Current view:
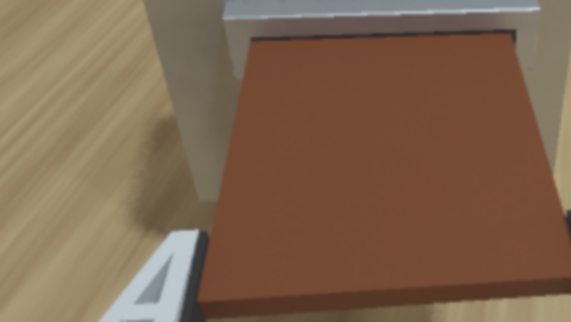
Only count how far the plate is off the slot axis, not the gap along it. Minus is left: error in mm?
-1 mm

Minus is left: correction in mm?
1 mm
